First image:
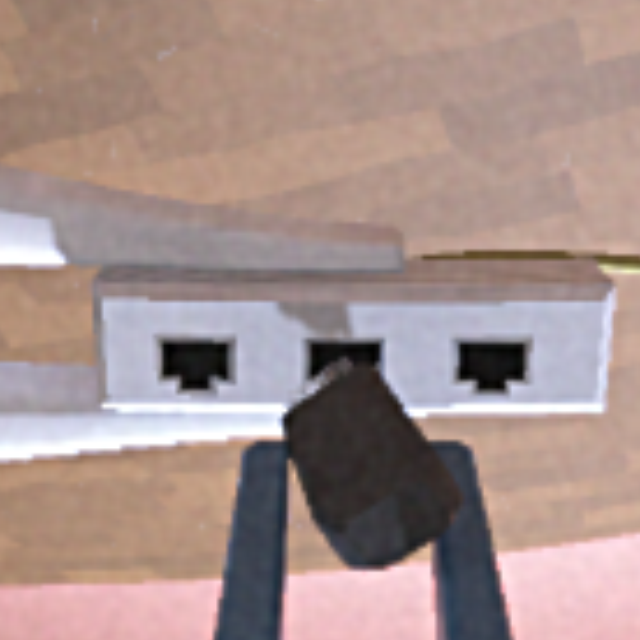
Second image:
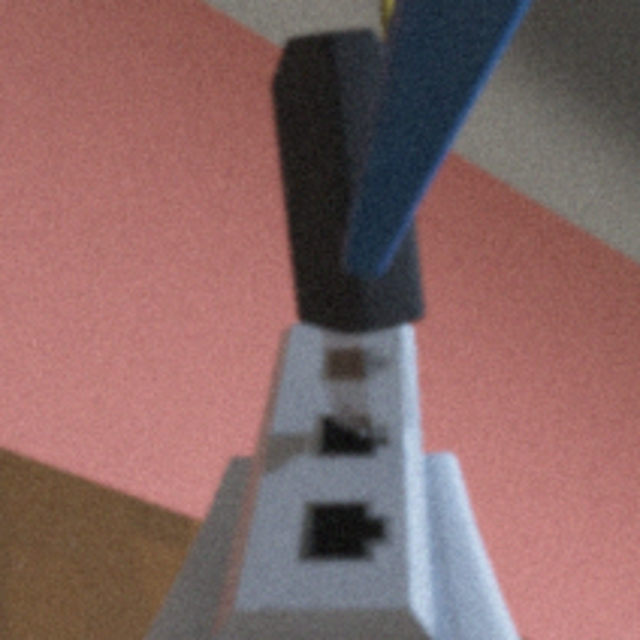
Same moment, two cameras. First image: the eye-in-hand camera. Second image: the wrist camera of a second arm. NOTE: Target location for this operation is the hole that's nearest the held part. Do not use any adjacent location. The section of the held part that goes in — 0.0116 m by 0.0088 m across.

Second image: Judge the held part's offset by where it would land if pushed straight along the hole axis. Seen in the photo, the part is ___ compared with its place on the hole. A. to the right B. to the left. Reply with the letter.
A

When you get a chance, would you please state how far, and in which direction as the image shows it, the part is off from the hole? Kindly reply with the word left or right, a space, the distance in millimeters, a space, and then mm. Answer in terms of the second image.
right 3.9 mm

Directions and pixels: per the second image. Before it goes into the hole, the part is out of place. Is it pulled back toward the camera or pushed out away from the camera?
Pulled back

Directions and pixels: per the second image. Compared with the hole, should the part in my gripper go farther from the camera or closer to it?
It should go farther from the camera.

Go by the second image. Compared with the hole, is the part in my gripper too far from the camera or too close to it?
It's too close to the camera.

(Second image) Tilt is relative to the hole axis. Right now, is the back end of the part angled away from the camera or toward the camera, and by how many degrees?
Away from the camera, 9 degrees

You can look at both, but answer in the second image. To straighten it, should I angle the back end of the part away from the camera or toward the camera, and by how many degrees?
Toward the camera, 9 degrees

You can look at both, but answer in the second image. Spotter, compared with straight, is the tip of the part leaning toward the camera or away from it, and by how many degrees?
Toward the camera, 9°

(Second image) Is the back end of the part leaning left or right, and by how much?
Left, 5°
